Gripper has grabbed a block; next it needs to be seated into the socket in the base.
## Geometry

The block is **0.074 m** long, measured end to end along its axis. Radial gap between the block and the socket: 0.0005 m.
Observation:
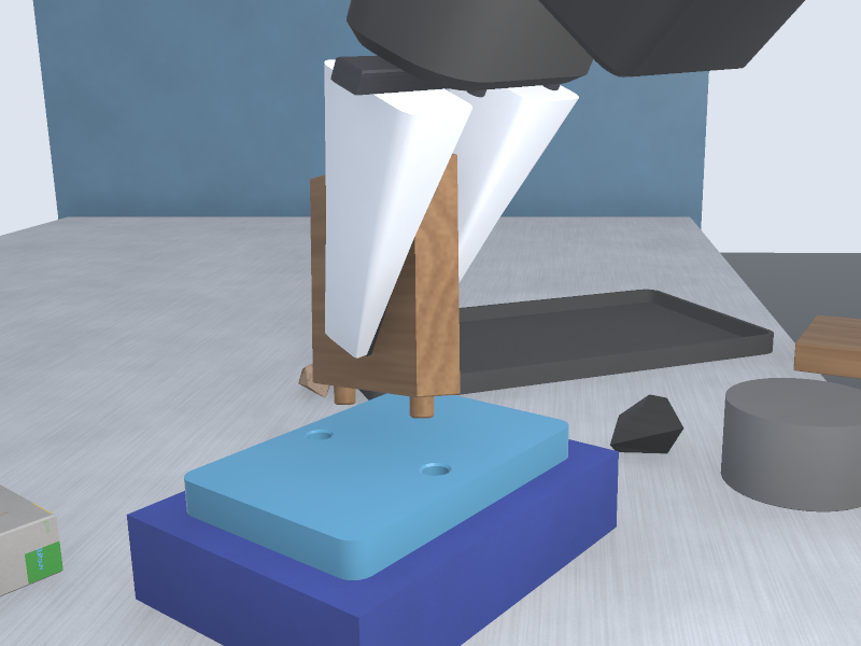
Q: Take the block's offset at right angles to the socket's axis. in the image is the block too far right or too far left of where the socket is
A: too far right
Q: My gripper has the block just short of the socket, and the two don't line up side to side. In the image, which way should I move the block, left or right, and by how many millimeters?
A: Left, 2.4 mm
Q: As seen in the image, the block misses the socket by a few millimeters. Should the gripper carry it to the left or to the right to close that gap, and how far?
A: To the left, 2.4 mm
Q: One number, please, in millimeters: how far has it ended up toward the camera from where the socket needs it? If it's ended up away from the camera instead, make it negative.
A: -4.4 mm
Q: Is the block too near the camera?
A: No
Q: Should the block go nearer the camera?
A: Yes
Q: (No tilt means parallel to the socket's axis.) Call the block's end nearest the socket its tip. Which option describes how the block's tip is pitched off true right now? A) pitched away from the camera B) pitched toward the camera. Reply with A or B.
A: B
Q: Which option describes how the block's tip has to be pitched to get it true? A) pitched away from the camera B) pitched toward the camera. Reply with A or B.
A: A
